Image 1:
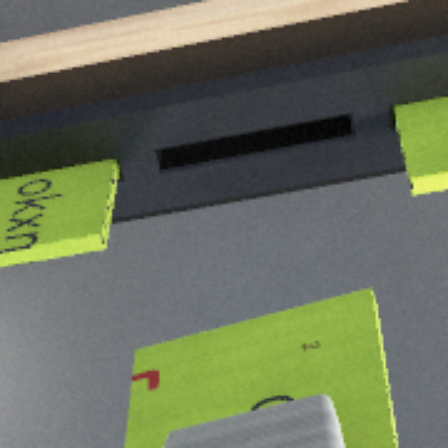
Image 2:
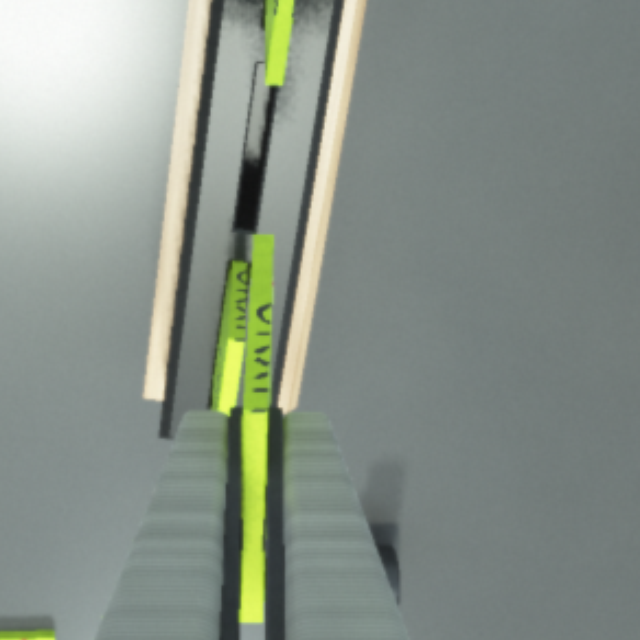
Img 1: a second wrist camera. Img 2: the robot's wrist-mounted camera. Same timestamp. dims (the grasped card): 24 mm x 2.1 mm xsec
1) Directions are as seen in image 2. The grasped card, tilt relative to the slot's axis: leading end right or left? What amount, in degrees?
right, 1°
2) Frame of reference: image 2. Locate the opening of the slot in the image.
(255, 150)
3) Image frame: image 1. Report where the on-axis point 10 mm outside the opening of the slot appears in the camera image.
(253, 179)
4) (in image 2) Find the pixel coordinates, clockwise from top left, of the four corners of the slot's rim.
(257, 64), (278, 66), (254, 232), (234, 230)
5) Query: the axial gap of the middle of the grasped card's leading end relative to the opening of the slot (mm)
44.9 mm
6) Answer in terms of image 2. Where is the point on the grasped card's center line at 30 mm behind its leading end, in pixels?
(253, 507)
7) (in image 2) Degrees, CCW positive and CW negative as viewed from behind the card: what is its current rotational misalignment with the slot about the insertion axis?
7°
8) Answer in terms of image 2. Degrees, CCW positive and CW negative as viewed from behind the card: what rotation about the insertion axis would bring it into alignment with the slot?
-7°
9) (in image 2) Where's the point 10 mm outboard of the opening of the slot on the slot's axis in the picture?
(255, 184)
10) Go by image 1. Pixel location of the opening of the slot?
(253, 144)
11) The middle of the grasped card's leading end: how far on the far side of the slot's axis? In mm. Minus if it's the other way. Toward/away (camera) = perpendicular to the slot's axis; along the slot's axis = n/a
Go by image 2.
+0.1
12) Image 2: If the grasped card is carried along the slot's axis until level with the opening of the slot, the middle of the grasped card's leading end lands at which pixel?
(264, 151)
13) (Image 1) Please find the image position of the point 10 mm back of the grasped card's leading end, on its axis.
(254, 385)
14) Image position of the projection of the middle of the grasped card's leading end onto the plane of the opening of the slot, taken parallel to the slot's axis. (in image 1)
(251, 136)
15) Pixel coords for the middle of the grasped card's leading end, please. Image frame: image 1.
(253, 326)
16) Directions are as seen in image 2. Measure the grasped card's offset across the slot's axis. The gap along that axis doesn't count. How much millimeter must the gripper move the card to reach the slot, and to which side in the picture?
1.1 mm to the left
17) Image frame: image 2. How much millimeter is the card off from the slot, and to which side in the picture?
1.1 mm to the right
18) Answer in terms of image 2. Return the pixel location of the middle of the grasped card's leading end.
(261, 331)
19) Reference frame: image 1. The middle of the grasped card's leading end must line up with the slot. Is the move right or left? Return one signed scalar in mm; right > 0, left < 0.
+0.2
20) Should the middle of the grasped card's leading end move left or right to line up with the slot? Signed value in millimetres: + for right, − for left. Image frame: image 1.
+0.2
